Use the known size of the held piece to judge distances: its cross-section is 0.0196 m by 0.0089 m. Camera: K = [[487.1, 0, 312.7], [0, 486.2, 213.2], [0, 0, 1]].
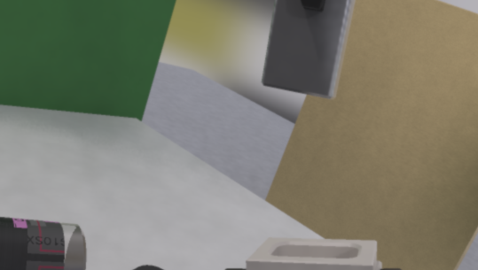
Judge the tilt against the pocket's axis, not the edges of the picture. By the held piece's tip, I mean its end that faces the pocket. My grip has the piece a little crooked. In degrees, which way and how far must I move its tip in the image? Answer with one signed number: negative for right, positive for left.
-12°
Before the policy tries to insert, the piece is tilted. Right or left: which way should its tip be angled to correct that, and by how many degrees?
Right, 12 degrees
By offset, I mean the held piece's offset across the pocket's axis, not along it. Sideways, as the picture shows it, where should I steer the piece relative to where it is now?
Further right
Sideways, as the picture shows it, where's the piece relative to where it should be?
Too far left
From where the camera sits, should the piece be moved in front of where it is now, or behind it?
in front
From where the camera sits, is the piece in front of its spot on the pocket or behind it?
behind
